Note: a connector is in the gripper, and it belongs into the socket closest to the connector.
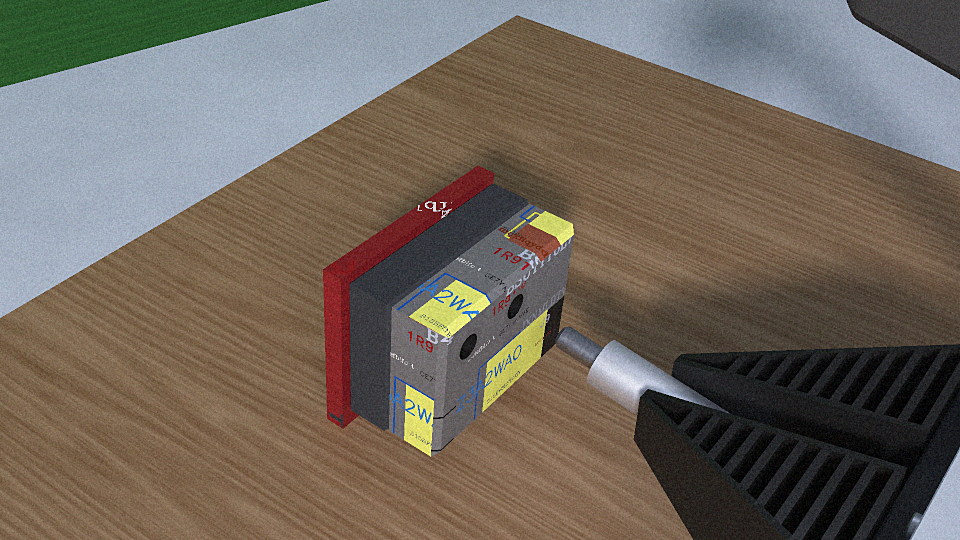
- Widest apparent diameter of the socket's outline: 28 px
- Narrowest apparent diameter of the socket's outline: 11 px
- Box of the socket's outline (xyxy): [507, 293, 523, 318]
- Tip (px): [560, 334]
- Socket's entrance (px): [515, 306]
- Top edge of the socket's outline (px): [521, 294]

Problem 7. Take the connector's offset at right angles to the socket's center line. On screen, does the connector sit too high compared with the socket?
No

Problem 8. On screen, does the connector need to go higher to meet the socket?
Yes

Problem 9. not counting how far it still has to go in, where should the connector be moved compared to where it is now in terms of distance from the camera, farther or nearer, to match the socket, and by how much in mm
nearer, 1 mm
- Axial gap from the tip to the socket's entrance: 12 mm

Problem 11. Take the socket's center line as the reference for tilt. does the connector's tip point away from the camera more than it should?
no

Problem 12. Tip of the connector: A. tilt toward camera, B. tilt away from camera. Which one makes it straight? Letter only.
B
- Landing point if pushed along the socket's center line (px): [514, 310]

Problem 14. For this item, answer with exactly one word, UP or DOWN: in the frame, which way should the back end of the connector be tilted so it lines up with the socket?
UP

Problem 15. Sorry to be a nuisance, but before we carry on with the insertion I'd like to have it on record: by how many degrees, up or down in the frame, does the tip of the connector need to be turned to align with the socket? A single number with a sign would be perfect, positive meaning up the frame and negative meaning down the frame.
-5°
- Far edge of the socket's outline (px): [520, 308]
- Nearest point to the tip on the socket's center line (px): [561, 330]
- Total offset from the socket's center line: 1 mm
